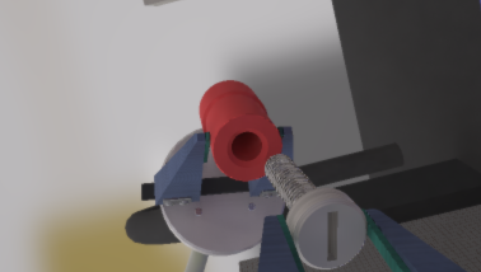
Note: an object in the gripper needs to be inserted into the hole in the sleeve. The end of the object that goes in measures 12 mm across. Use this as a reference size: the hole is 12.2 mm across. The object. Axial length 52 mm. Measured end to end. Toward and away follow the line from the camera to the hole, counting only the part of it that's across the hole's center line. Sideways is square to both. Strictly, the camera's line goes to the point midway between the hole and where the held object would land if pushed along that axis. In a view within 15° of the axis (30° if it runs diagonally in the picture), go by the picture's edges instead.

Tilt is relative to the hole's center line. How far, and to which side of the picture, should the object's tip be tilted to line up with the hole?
4° to the right
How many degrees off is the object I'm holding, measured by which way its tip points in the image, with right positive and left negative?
-4°
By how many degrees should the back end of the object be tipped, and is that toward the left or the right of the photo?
4°, toward the left.
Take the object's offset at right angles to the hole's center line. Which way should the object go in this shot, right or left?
It should go left.
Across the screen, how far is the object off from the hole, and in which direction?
7 mm to the right
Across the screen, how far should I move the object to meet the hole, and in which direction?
7 mm to the left
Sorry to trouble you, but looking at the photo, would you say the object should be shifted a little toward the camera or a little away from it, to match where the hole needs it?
toward
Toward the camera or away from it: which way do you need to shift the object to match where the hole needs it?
Toward
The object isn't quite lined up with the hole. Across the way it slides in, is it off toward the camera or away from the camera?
away
